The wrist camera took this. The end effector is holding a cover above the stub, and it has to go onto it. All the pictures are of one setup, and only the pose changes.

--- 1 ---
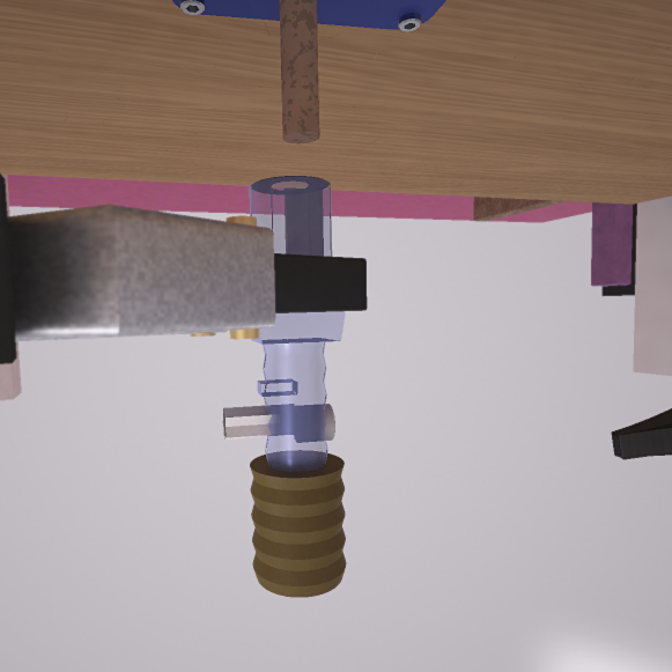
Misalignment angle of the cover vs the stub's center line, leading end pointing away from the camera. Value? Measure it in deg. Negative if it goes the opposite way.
0.0

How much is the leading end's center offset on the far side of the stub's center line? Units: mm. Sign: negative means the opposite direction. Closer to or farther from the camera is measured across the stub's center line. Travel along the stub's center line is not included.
-2.5

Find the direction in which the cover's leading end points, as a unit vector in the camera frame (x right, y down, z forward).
[-0.03, -1.00, -0.08]

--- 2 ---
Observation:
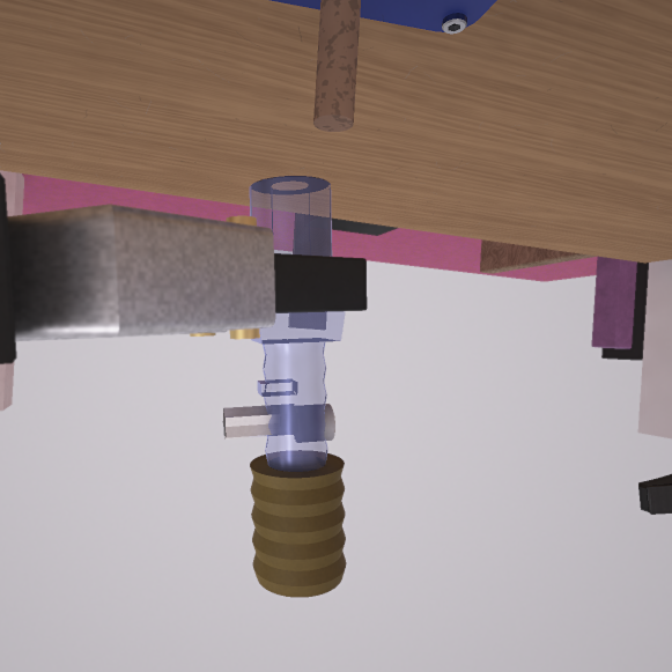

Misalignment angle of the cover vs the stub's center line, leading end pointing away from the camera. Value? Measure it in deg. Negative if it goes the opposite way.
-4.1

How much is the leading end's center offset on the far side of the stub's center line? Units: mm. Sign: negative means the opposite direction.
7.6

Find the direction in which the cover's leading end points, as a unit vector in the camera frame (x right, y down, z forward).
[-0.03, -1.00, -0.08]

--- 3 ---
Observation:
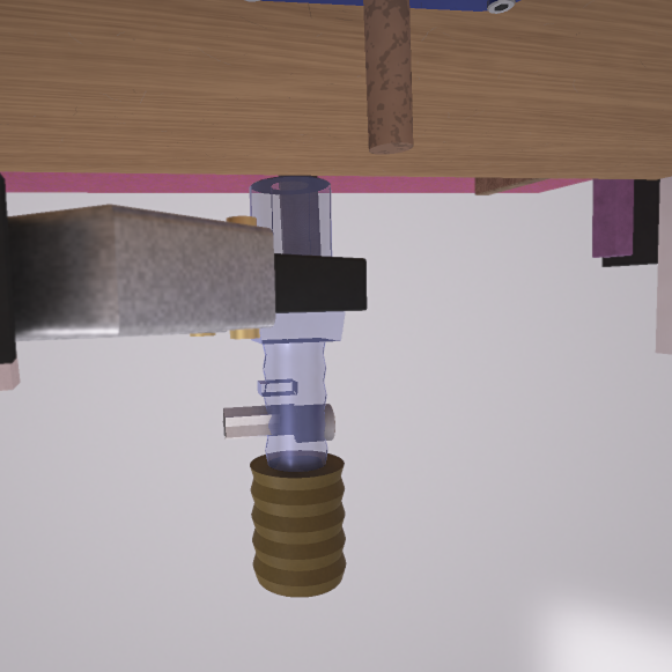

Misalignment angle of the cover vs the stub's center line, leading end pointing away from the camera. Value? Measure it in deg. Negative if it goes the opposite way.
2.6

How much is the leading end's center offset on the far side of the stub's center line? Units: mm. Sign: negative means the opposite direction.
14.5

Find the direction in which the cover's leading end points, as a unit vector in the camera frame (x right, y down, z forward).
[-0.03, -1.00, -0.08]

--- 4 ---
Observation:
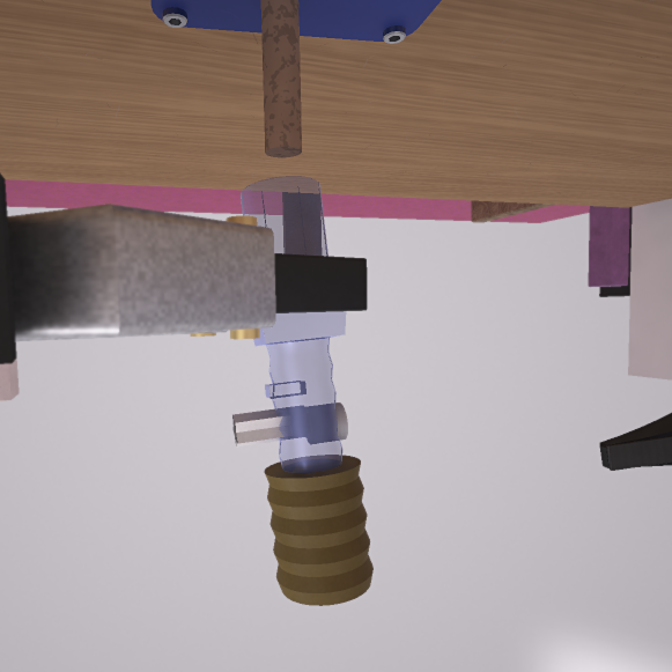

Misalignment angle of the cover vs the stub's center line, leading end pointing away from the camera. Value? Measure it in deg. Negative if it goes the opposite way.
4.7

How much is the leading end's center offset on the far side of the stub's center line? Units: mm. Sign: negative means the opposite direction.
0.8

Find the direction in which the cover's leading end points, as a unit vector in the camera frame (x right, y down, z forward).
[-0.12, -0.99, 0.01]

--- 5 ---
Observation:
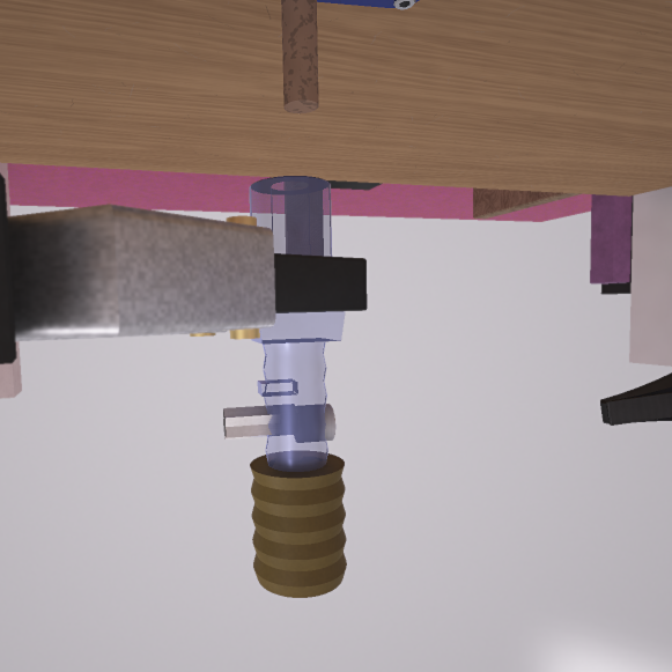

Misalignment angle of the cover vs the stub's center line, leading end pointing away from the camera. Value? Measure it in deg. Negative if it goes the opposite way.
0.2

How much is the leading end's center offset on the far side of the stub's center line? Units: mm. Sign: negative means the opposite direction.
-10.0

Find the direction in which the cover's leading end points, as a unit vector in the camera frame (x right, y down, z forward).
[-0.03, -1.00, -0.07]

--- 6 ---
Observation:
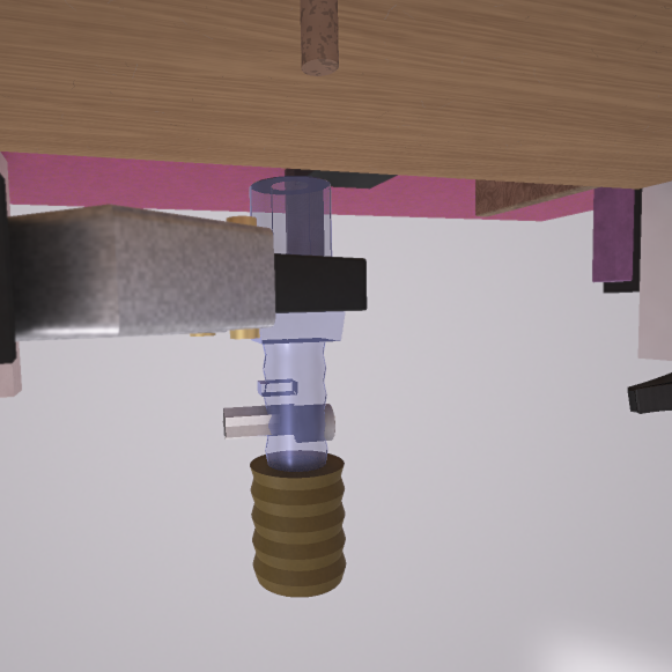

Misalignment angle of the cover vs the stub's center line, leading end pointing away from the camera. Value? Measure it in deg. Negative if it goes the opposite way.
0.0

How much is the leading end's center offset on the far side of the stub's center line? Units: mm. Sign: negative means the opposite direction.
-2.3

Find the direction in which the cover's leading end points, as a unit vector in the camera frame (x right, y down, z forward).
[-0.03, -1.00, -0.08]

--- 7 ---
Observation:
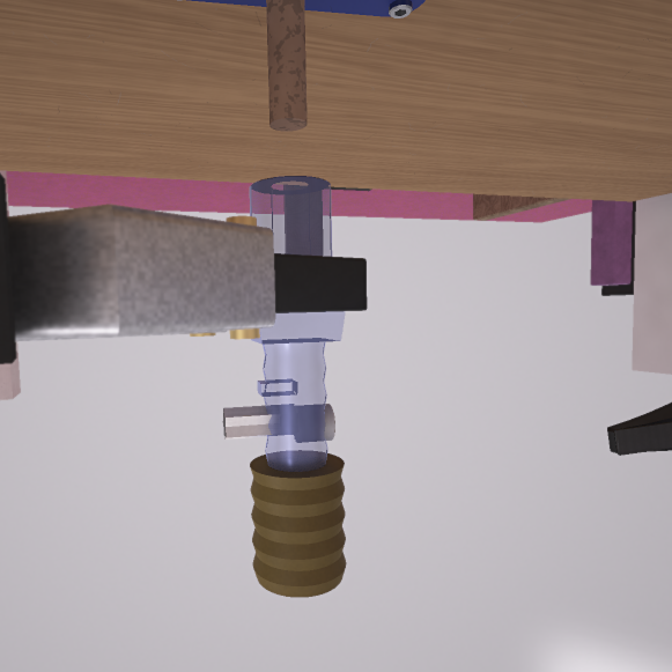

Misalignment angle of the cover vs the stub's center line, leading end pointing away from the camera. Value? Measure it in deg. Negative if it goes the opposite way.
0.0

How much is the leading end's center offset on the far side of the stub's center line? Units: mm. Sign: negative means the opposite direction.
0.0

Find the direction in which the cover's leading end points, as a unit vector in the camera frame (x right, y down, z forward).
[-0.03, -1.00, -0.08]

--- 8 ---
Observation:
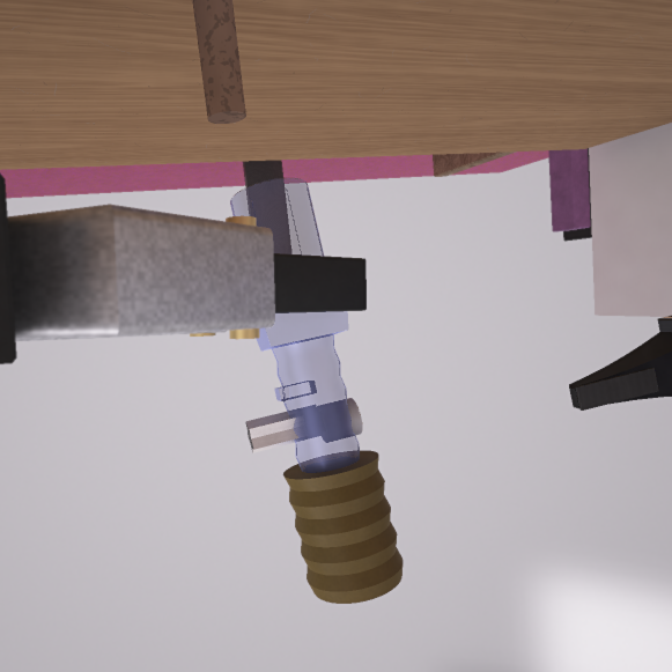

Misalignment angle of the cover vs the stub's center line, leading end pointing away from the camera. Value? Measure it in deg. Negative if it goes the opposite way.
9.0

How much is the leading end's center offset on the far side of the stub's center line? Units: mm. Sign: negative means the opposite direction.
5.0

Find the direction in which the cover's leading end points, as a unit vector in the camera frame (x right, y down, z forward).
[-0.22, -0.97, 0.02]
